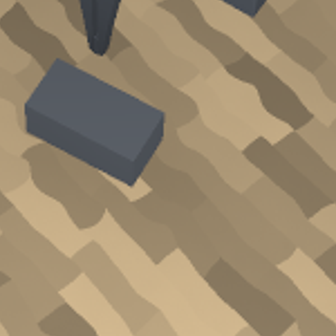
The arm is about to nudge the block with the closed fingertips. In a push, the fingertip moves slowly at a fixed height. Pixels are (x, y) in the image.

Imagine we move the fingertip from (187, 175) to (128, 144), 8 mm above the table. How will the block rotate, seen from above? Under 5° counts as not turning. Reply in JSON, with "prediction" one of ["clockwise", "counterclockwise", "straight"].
{"prediction": "straight"}

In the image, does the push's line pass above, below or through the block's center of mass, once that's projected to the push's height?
Through it

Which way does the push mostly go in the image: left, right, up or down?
left
